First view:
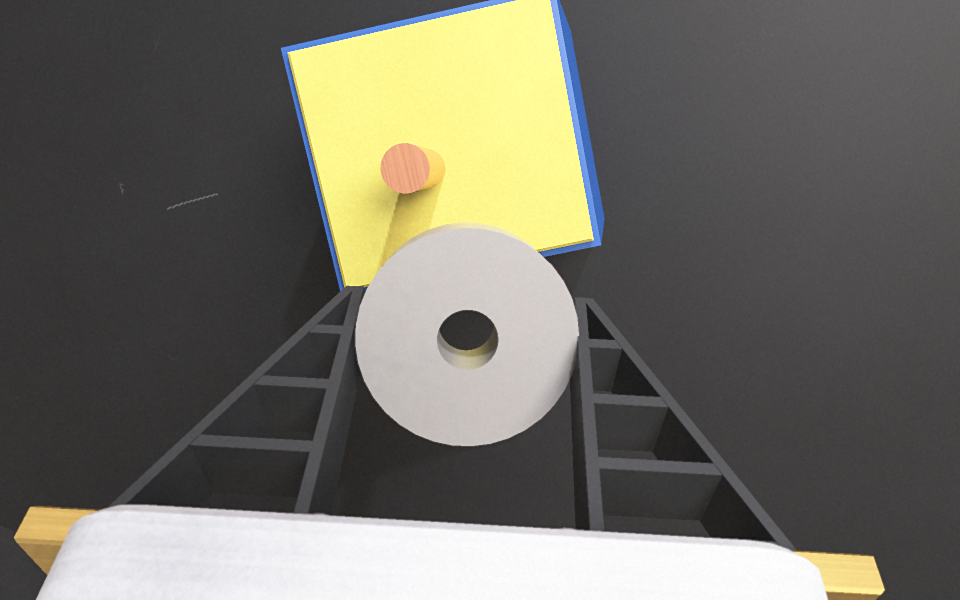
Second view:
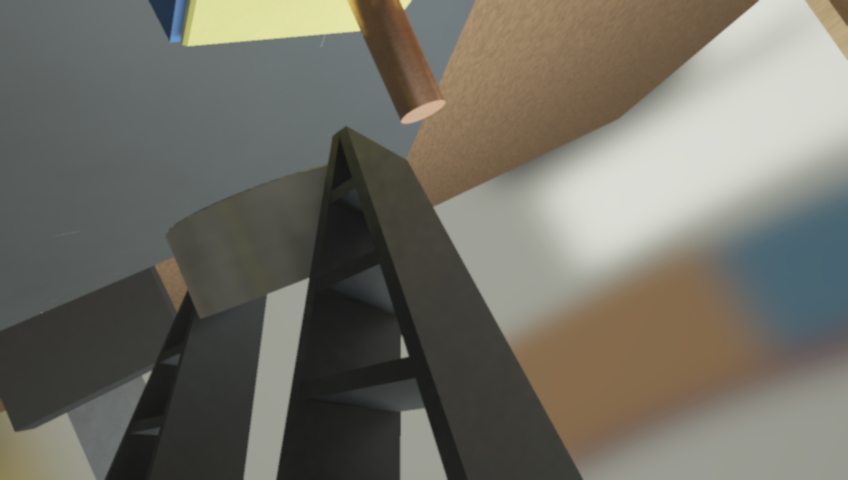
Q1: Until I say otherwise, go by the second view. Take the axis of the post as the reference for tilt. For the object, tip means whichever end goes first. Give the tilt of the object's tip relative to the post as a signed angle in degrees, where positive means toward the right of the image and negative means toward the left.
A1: +3°
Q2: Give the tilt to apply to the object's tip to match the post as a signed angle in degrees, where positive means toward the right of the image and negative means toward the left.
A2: -3°
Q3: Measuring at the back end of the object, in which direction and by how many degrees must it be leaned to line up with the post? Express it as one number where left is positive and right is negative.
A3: -3°
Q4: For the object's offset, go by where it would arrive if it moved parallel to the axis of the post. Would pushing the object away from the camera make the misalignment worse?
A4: No
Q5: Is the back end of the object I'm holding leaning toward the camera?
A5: No.
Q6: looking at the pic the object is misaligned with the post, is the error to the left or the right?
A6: to the left
